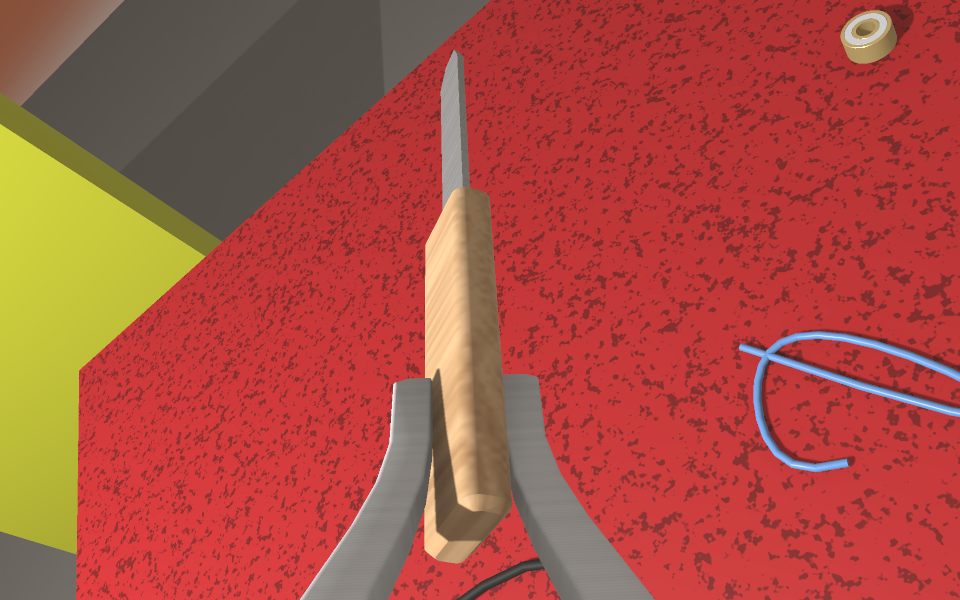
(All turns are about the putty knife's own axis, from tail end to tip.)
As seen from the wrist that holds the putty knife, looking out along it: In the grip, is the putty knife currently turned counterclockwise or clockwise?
clockwise
